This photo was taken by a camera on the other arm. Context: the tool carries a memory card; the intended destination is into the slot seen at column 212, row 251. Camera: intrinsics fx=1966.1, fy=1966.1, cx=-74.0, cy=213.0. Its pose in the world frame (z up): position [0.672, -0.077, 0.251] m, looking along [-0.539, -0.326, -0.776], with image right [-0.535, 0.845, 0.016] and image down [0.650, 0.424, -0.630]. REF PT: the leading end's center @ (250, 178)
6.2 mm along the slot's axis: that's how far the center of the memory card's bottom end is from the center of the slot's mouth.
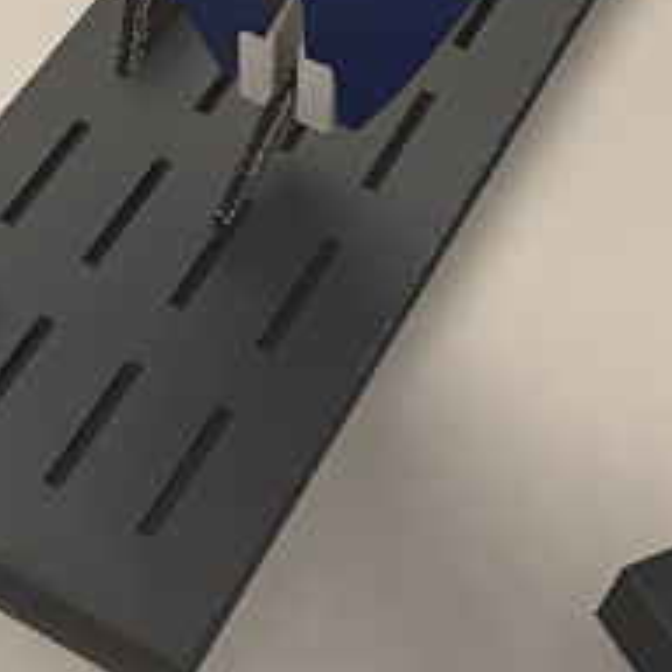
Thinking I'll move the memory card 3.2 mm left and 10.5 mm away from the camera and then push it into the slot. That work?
Not yet. That move goes the wrong way. Tilt the memory card's back end 8° left and 3° away from the camera, pivoting on its leading end. Shift the memory card 3.2 mm left and 10.5 mm toward the camera. Then push it straight in.
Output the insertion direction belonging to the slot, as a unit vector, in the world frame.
[0.00, 0.00, -1.00]
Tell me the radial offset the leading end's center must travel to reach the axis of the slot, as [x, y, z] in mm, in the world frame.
[11.0, 0.1, 0.0]
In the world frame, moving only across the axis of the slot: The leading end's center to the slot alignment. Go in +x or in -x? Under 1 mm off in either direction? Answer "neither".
+x
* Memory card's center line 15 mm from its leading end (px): (278, 119)
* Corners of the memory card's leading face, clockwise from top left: (278, 125), (290, 132), (220, 234), (208, 226)
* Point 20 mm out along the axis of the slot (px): (230, 165)
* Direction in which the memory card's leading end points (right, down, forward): [-0.14, 0.55, 0.82]
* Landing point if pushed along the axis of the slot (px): (244, 204)
